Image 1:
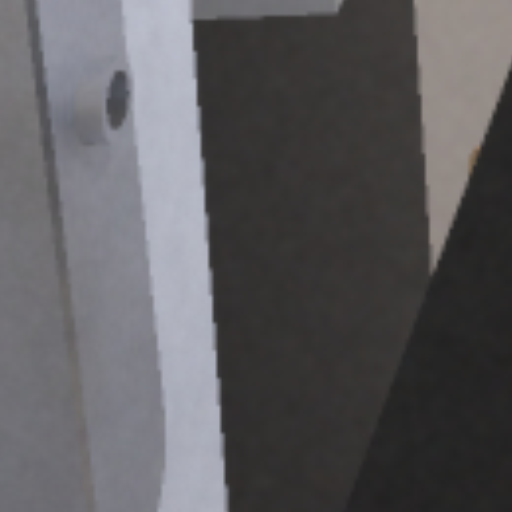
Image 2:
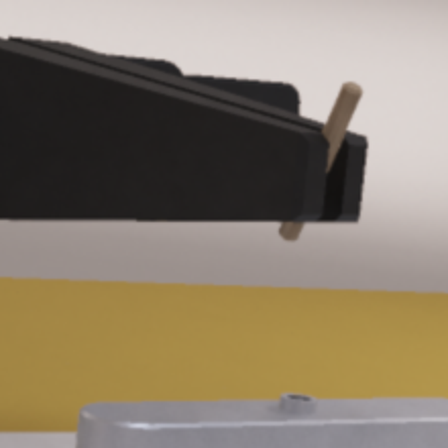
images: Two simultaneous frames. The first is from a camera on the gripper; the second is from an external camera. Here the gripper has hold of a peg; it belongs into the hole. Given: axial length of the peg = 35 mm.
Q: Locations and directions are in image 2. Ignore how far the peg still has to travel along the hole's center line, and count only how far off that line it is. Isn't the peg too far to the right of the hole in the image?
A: No
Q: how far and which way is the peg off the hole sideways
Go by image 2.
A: 7 mm left
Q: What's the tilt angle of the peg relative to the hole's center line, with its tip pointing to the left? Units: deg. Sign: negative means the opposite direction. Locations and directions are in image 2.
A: 14.5
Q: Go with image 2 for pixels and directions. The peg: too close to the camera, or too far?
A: Too close
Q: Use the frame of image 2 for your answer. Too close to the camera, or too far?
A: Too close.
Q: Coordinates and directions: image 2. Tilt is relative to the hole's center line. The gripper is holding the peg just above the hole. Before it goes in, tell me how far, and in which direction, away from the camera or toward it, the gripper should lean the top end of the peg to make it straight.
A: 25.0 degrees, away from the camera
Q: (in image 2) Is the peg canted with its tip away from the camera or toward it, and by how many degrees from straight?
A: Tip away from the camera, 25.0°
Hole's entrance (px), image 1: [118, 99]
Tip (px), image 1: [474, 171]
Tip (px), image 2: [287, 237]
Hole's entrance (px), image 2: [299, 397]
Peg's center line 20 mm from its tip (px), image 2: [324, 152]
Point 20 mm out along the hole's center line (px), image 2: [312, 303]
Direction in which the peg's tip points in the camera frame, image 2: [-0.32, 0.71, 0.63]
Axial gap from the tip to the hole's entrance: 3.4 cm
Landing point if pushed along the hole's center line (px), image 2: [264, 400]
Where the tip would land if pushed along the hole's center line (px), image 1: [136, 188]
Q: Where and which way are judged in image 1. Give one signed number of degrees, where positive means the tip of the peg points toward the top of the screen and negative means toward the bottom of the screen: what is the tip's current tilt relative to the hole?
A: -10.5
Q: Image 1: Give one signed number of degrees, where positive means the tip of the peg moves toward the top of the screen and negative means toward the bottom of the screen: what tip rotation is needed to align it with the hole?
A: 10.5
